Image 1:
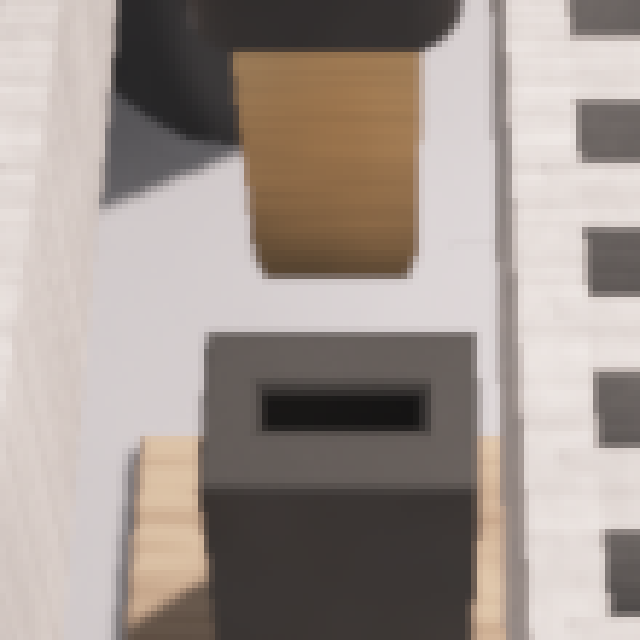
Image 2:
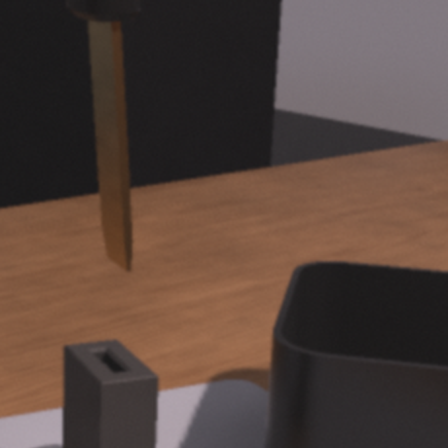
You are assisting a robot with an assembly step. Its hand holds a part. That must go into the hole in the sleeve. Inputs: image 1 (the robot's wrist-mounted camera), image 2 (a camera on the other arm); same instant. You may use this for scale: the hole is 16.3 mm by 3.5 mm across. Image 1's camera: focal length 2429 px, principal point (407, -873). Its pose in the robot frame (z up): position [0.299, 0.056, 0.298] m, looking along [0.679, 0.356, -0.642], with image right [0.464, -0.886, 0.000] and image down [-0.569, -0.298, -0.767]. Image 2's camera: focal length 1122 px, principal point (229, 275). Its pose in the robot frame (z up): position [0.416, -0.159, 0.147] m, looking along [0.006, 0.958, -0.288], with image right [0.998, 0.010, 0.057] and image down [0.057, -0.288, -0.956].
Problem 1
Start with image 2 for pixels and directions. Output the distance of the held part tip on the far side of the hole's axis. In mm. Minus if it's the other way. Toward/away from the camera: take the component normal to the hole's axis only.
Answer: 0.5
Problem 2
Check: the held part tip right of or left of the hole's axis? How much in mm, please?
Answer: Right, 1.6 mm
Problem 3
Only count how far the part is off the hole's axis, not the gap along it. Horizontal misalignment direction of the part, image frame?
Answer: right
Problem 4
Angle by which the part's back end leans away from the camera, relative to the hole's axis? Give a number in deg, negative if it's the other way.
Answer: -2
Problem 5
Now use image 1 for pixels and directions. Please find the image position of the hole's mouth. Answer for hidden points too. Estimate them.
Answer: (340, 407)
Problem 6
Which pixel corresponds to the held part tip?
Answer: (336, 274)
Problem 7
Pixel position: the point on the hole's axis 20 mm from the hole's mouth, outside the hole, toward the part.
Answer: (336, 318)
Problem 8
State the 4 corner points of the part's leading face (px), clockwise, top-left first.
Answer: (265, 267), (408, 267), (408, 280), (264, 280)
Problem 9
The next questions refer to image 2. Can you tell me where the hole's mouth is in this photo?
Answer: (110, 359)
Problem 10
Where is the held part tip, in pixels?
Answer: (118, 263)
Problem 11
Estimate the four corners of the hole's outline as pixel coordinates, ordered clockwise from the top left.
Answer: (92, 349), (105, 348), (128, 369), (115, 371)
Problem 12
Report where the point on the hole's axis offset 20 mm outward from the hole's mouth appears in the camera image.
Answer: (112, 285)
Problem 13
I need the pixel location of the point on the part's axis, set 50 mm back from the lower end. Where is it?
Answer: (106, 63)
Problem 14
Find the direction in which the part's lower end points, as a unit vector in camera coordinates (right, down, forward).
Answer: [0.03, 0.94, 0.33]
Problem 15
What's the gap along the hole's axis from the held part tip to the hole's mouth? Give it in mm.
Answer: 25.5 mm
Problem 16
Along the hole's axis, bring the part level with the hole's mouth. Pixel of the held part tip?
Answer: (116, 358)
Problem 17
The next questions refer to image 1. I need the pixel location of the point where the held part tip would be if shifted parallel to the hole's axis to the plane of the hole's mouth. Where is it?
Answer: (341, 390)
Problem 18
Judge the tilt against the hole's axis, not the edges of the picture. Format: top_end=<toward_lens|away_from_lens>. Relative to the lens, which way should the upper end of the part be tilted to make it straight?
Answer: top_end=away_from_lens
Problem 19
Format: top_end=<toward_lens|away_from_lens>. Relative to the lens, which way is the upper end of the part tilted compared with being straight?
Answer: top_end=toward_lens
